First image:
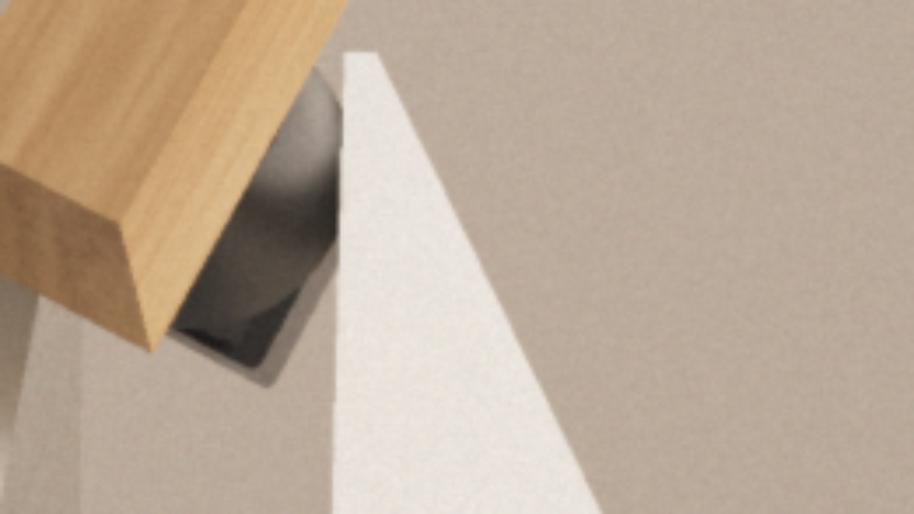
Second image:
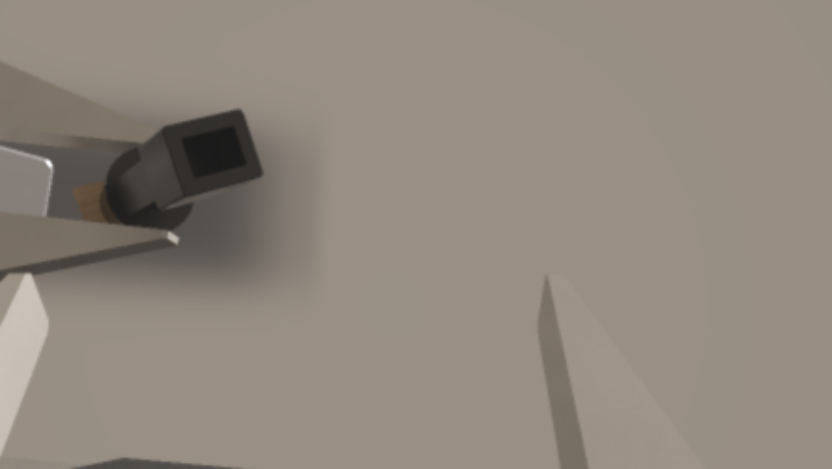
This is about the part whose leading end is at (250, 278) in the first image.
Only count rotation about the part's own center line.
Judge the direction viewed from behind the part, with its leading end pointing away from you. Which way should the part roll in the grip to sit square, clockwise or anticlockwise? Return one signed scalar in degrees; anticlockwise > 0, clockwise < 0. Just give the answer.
27
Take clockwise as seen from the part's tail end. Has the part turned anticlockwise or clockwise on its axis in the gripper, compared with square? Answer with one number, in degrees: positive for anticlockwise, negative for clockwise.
-27
